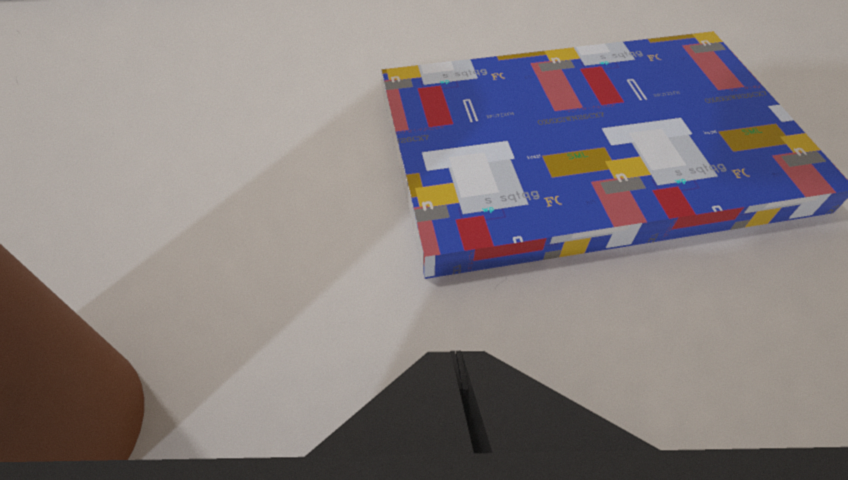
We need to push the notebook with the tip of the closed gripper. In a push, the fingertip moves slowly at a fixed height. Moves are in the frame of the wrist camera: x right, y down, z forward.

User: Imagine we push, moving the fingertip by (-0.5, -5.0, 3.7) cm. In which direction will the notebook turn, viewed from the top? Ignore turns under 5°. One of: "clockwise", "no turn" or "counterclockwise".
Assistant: clockwise

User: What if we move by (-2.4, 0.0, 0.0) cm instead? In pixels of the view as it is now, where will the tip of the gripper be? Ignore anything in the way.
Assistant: (371, 367)

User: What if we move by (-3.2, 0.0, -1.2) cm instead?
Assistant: (333, 379)
